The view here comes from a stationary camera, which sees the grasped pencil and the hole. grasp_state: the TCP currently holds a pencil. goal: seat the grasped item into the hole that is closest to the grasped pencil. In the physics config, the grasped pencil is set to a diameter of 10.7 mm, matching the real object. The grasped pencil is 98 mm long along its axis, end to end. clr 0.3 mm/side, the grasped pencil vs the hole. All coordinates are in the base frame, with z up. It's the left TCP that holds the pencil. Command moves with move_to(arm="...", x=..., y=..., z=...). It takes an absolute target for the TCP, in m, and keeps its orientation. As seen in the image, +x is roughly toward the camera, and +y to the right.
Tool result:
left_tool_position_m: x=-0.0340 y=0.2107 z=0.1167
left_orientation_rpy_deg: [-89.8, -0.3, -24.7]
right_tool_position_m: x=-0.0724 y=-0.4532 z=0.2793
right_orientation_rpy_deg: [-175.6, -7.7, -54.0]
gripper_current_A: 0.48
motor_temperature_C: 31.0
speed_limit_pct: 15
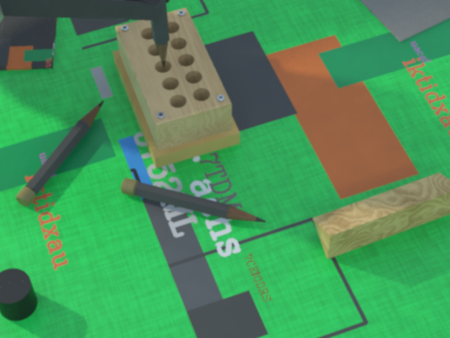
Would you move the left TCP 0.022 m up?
move_to(arm="left", x=-0.0340, y=0.2107, z=0.1387)
